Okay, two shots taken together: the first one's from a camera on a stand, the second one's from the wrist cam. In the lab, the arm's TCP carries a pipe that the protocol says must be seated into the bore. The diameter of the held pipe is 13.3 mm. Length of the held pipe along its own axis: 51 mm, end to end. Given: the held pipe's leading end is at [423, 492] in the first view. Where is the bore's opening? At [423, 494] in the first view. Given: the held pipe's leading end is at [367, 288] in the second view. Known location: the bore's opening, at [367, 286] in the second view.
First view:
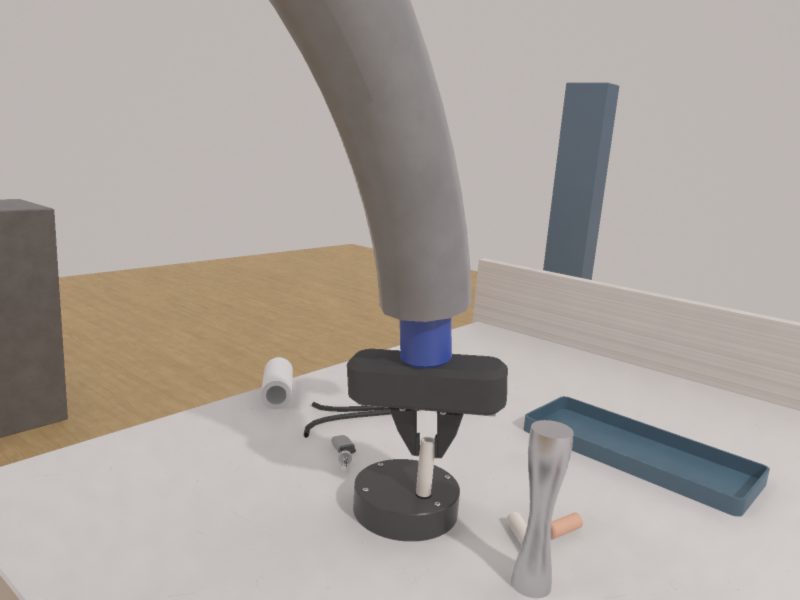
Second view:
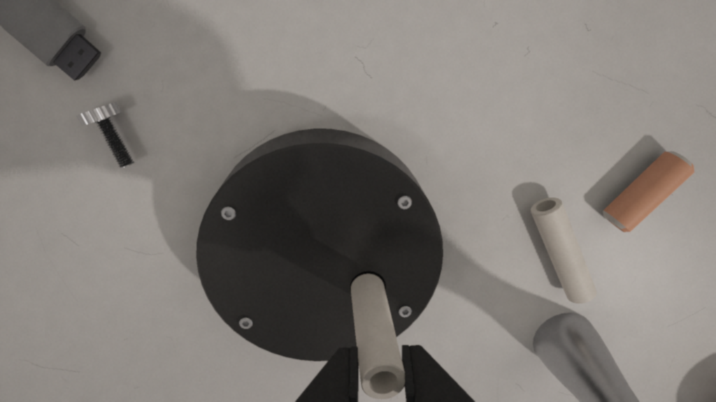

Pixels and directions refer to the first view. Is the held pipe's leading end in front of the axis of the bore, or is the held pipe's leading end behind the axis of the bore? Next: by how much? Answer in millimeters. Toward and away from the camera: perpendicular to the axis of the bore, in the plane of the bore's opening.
0.3 mm behind
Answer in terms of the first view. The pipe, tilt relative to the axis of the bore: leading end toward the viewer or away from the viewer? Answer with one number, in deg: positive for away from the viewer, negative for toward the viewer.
0
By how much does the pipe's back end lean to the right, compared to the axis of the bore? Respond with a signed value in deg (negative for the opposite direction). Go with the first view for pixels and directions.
+1
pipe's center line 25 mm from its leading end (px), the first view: [425, 467]
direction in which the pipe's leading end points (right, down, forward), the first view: [-0.08, 0.97, 0.24]
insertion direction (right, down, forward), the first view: [-0.07, 0.97, 0.25]
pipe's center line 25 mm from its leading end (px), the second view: [374, 327]
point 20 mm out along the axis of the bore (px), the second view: [372, 316]
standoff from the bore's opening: 1.5 mm
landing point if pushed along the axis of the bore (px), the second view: [367, 286]
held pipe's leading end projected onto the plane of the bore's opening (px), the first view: [423, 494]
